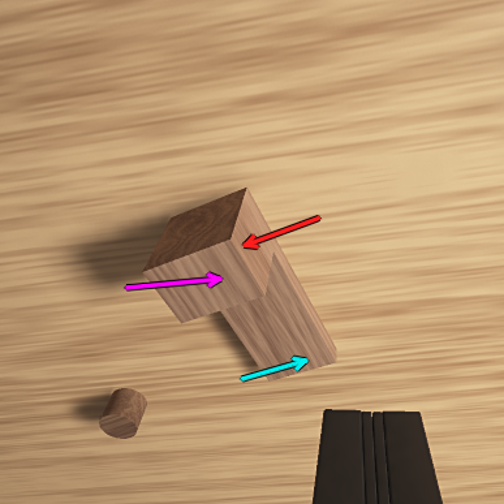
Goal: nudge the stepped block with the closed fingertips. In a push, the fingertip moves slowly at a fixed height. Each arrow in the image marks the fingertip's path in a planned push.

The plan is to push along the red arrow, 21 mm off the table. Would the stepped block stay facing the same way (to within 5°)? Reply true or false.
false
